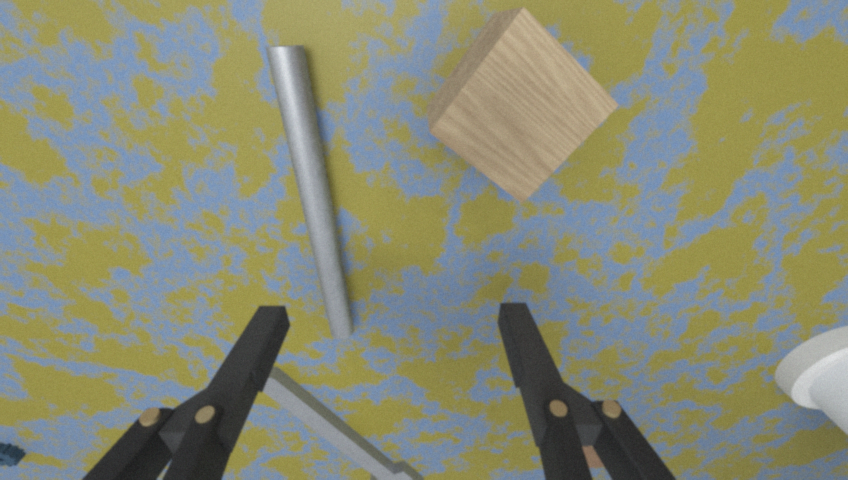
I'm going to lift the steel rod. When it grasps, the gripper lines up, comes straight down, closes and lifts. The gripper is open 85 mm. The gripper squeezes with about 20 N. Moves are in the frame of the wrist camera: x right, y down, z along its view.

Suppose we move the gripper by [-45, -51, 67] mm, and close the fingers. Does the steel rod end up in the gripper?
No.

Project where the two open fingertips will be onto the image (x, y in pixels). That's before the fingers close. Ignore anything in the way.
[256, 204] and [399, 203]
